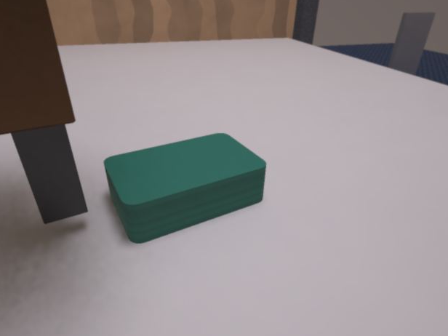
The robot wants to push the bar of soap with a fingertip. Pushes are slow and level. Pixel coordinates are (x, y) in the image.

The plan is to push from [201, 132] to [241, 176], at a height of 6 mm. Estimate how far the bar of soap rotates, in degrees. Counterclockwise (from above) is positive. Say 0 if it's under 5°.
-31
